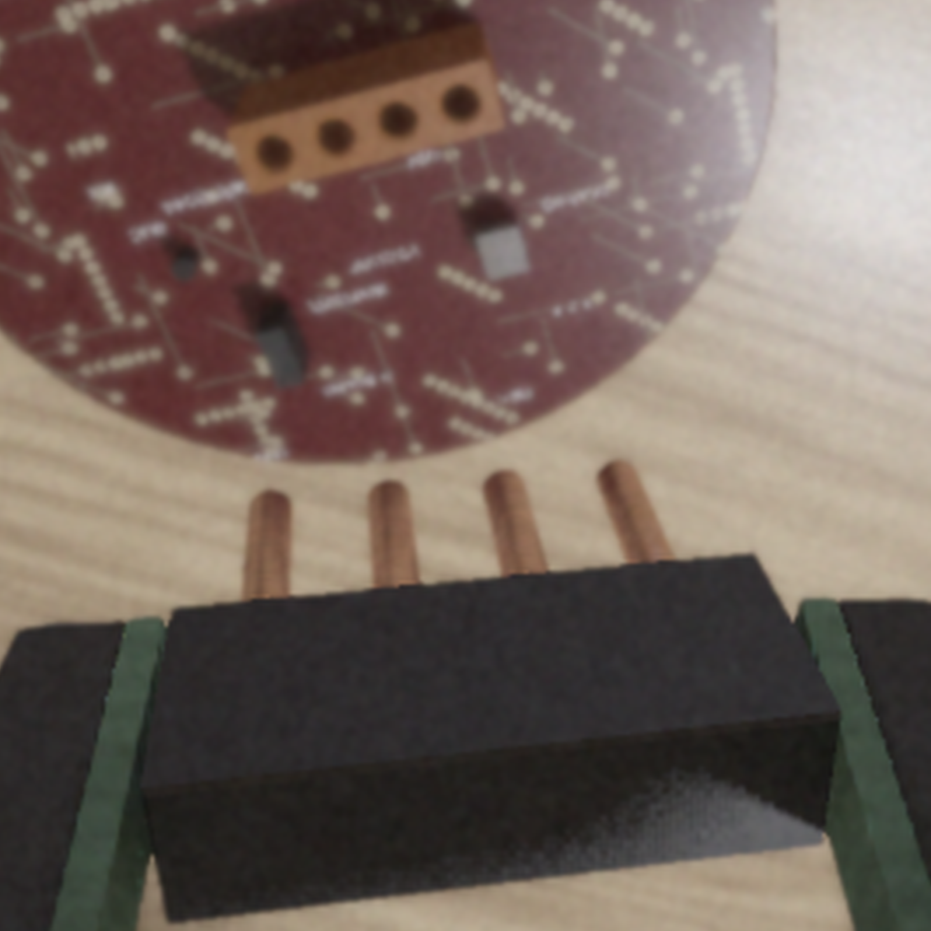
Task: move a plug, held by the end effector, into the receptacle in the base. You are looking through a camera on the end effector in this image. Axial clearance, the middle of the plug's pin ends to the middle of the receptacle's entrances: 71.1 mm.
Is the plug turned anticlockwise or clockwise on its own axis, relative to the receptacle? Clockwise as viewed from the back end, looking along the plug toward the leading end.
Clockwise
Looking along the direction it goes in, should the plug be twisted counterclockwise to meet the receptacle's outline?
Yes.
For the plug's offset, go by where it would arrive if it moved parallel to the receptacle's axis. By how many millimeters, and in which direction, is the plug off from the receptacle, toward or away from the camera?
3 mm toward the camera
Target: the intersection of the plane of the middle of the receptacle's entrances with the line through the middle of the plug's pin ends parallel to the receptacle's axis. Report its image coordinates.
(442, 113)
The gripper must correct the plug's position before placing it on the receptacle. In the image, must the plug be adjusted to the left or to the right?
To the left
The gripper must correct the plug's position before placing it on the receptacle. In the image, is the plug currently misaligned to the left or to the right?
To the right
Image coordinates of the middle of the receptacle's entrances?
(365, 129)
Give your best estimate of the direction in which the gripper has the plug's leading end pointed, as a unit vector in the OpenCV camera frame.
[-0.12, -0.40, 0.91]
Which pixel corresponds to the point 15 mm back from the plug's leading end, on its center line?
(472, 642)
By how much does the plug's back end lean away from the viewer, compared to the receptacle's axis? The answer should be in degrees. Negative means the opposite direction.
-5.4
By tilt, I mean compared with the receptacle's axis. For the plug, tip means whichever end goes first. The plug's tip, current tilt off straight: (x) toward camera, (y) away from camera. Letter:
y
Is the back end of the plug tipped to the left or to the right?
right
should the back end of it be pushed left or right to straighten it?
left
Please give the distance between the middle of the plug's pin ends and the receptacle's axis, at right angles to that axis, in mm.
10 mm
